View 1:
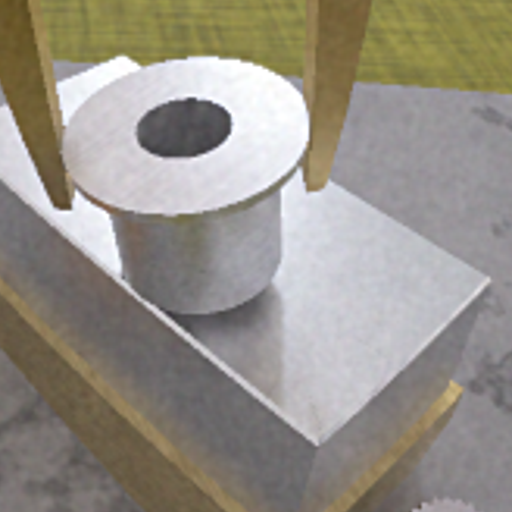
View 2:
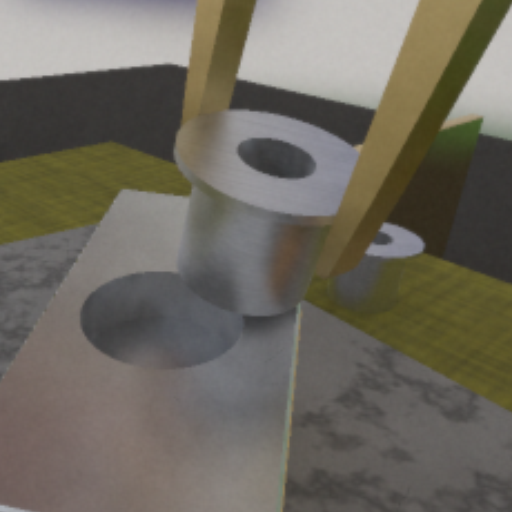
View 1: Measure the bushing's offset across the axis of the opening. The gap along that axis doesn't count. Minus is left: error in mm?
2 mm
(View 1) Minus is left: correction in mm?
-2 mm
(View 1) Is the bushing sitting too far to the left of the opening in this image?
No
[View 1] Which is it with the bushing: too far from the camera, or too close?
Too close to the camera, 21 mm.
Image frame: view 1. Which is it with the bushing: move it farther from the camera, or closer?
Move it farther from the camera, 21 mm.
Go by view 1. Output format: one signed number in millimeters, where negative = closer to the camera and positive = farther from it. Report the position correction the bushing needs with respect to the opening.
21
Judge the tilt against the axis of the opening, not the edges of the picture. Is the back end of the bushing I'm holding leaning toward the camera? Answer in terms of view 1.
Yes.
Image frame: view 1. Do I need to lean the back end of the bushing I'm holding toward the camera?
No.
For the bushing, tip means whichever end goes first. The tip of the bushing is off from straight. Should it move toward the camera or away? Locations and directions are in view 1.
toward
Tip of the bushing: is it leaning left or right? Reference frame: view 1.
Right.
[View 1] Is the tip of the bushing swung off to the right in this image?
Yes.
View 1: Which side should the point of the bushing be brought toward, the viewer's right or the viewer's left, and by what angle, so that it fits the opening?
The viewer's left, 8°
